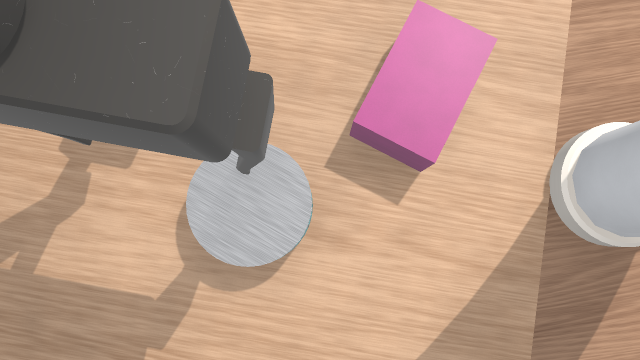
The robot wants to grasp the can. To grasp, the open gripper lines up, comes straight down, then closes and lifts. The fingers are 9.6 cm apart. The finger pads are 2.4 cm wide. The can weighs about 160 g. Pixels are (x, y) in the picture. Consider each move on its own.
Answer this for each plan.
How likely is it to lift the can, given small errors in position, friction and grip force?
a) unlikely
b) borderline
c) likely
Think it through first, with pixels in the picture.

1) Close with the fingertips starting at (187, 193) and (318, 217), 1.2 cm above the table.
Way in: clear.
The fingers overlap it by 2.3 cm from their tips.
Width at the pads: 8.4 cm
Once gripped, the pads press on it head-on.
Weight: about 160 g
Center of mass: (252, 204), 0.0 cm horizontally from the middle of where it's gripped
The pads can hold that.
Answer: c

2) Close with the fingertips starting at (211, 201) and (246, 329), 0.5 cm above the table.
Way in: a finger hits the can at (215, 187).
Answer: a

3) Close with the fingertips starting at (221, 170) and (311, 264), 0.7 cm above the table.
Way in: a finger hits the can at (198, 175).
Answer: a

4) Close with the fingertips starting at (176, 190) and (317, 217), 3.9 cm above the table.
Way in: clear.
Between the pads: nothing. They close 0.4 cm short of it.
Answer: a

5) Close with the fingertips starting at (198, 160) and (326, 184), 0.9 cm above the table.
Way in: clear.
The fingers overlap it by 2.6 cm from their tips.
Width at the pads: 7.9 cm
Once gripped, the pads press on it about 15° from head-on.
Weight: about 160 g
Center of mass: (252, 204), 2.5 cm horizontally from the middle of where it's gripped
The pads can hold that.
Answer: c

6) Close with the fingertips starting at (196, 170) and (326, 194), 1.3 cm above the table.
Way in: clear.
The fingers overlap it by 2.2 cm from their tips.
Width at the pads: 8.3 cm
Once gripped, the pads press on it about 5° from head-on.
Weight: about 160 g
Center of mass: (252, 204), 1.6 cm horizontally from the middle of where it's gripped
The pads can hold that.
Answer: c
